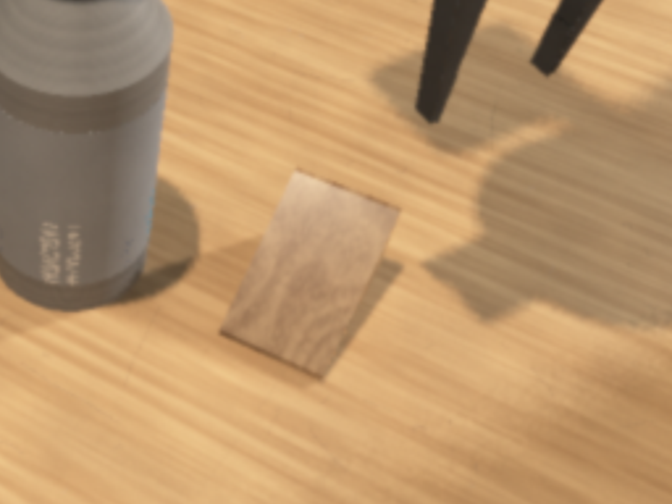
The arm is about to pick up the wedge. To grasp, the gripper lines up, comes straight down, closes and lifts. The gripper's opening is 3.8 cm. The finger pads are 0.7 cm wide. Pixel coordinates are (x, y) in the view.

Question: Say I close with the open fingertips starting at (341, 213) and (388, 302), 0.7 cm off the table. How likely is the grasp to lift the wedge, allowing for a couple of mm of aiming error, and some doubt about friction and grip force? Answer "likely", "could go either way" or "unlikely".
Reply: unlikely
